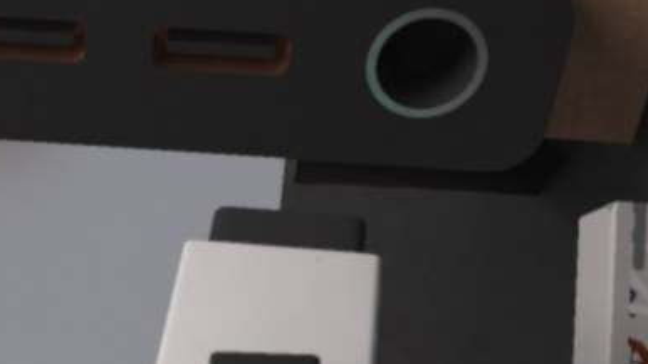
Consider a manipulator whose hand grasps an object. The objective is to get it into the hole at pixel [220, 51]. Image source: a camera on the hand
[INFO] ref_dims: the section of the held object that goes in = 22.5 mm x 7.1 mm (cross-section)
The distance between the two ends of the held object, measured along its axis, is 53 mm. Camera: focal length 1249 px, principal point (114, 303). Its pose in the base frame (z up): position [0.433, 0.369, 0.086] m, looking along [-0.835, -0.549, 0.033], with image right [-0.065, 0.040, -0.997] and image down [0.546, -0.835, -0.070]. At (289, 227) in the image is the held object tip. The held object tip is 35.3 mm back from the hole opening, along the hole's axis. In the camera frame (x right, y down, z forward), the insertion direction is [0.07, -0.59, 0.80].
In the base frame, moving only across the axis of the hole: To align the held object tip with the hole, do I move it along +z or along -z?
+z
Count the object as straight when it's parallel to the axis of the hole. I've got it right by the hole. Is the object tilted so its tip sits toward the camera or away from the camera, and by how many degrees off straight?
Tip toward the camera, 7°
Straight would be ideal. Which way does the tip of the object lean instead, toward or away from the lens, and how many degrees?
Toward the lens, 7°
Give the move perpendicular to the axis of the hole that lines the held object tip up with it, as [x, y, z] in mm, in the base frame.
[0.7, 11.2, 11.1]
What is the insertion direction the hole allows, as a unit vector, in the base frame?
[-1.00, 0.06, 0.00]
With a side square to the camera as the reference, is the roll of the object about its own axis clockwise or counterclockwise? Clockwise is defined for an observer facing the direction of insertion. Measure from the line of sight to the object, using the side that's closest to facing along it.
Counterclockwise
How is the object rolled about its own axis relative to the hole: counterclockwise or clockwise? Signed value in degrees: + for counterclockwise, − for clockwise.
5
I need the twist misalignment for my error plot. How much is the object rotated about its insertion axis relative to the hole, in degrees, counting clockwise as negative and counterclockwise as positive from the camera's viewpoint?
5°
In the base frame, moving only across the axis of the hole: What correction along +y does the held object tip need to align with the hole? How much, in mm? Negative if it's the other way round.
11
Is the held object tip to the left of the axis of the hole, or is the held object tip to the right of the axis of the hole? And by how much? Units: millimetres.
Right, 9 mm
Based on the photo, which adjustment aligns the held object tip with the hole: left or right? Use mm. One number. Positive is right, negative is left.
-9
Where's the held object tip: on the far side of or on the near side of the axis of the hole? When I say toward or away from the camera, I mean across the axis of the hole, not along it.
Far side
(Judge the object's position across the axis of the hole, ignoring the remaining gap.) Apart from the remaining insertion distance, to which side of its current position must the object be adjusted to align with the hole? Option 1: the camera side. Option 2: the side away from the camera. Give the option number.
1
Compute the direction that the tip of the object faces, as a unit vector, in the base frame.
[-0.97, 0.20, -0.12]
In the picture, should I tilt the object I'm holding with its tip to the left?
Yes
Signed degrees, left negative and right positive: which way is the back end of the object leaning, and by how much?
-8°
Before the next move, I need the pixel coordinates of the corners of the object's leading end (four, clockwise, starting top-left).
(213, 203), (367, 215), (363, 251), (214, 239)
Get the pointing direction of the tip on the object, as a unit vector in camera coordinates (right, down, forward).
[0.19, -0.69, 0.70]
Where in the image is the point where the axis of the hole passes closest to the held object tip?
(220, 157)
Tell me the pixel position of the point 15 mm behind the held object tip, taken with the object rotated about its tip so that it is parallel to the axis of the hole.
(293, 286)
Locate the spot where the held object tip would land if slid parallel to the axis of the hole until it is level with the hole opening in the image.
(279, 115)
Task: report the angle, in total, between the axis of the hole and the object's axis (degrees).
11 degrees
